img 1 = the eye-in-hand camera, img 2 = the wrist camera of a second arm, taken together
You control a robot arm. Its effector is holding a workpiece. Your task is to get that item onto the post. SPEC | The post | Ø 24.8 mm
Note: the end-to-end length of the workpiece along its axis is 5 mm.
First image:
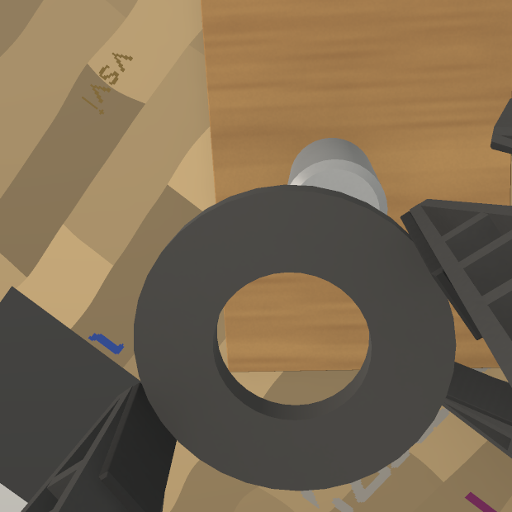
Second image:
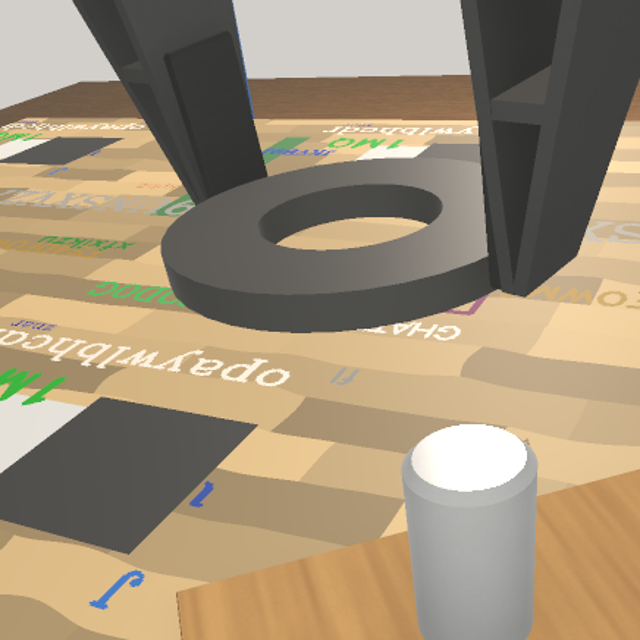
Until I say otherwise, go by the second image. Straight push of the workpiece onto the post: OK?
No. Shift the workpiece 16.2 mm to the right and 5.3 mm toward the viewer. Then push it straight on.
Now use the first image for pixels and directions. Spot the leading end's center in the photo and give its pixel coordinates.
(292, 335)
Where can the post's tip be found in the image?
(335, 212)
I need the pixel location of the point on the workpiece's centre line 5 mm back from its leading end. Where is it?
(291, 347)
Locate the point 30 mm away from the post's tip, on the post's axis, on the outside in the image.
(339, 249)
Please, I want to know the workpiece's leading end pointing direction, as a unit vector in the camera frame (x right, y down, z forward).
[0.09, -0.21, 0.97]
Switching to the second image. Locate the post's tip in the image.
(468, 455)
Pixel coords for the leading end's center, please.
(354, 249)
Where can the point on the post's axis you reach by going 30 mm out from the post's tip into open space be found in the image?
(462, 298)
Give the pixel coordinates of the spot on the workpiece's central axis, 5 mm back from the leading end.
(350, 216)
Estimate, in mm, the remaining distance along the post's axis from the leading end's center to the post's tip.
37.5 mm
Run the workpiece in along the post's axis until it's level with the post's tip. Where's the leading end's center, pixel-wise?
(379, 447)
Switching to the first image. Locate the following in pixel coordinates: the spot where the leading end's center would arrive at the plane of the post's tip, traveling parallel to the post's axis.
(297, 271)
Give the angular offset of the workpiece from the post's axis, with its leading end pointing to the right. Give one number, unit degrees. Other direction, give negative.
0
